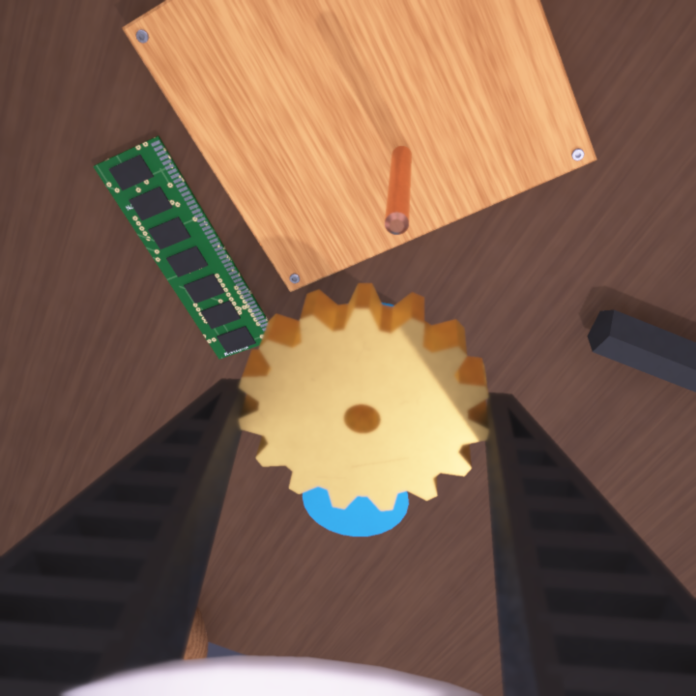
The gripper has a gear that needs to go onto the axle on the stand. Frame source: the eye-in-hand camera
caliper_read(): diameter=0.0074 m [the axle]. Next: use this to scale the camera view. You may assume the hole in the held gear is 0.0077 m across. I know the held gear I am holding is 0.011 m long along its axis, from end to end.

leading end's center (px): [365, 389]
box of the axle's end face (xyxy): [389, 219, 403, 232]
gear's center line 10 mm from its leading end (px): [362, 417]

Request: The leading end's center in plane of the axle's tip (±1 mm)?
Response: no
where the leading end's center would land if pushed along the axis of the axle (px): [381, 241]
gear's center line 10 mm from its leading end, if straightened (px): [362, 418]

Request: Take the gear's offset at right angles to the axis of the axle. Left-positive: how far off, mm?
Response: 4 mm

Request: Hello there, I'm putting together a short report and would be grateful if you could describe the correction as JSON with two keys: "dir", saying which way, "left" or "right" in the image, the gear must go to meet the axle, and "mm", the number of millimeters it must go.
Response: {"dir": "right", "mm": 4}

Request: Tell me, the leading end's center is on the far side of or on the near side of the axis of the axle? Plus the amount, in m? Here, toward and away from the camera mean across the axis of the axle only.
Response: far side, 0.005 m

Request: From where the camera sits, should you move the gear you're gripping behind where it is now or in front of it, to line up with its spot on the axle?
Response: In front

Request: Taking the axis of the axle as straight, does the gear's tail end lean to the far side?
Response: no

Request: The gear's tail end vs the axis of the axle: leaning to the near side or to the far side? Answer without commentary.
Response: near side
